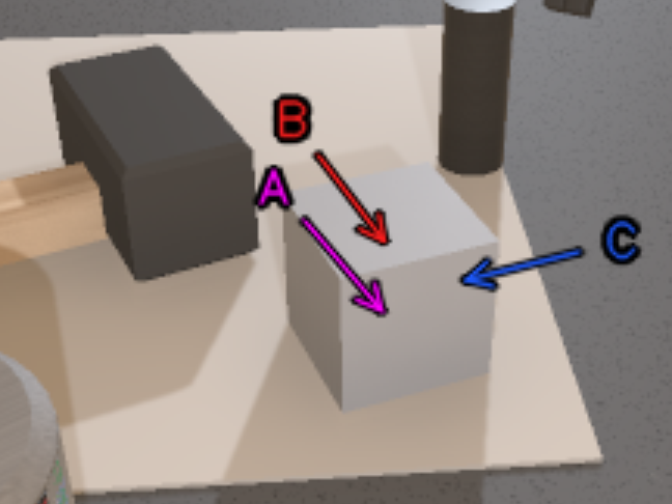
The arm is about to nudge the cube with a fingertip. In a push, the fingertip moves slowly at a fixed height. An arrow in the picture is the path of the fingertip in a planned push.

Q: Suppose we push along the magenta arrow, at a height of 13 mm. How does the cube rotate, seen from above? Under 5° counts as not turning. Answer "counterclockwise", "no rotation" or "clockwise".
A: no rotation
